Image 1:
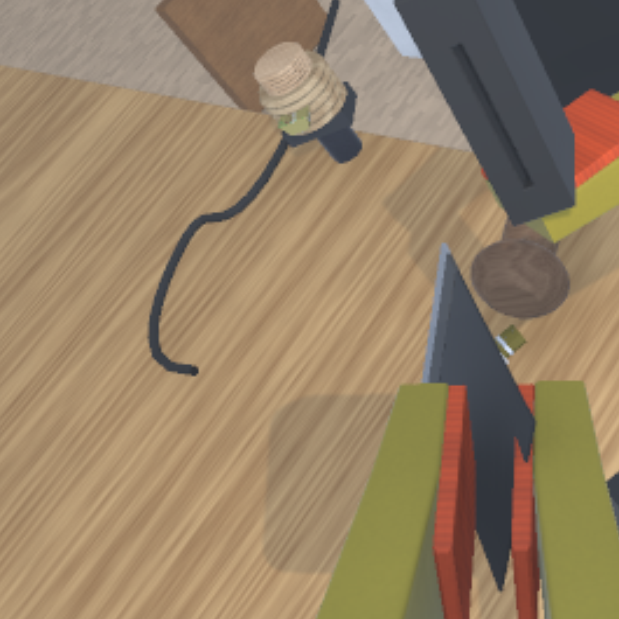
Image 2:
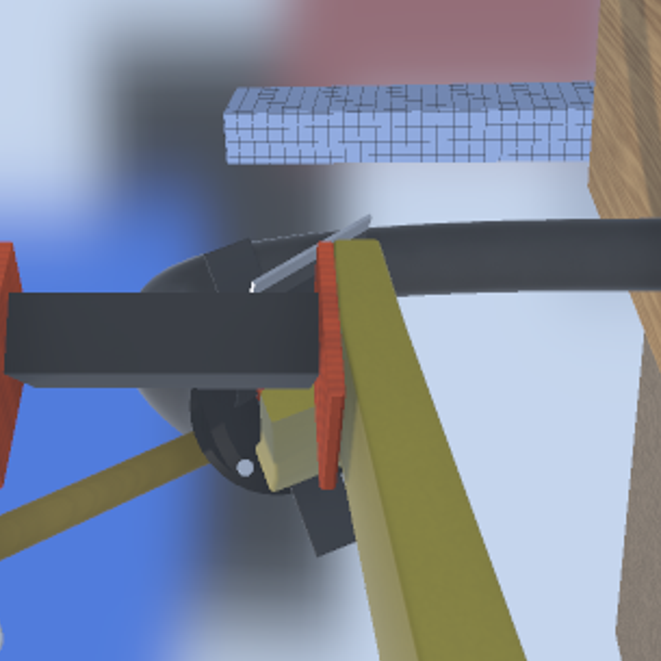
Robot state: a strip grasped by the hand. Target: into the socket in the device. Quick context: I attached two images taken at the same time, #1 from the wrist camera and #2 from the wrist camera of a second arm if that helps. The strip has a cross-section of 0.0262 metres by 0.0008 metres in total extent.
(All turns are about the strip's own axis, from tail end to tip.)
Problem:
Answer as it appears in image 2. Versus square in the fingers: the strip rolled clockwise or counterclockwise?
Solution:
counterclockwise
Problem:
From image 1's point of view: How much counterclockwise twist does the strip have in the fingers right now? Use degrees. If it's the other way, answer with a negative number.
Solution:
-12
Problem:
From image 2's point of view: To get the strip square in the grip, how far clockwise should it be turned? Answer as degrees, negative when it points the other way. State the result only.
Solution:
12
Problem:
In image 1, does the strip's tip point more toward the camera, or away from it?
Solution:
away
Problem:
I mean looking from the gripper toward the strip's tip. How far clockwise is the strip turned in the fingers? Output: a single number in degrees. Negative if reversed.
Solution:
12
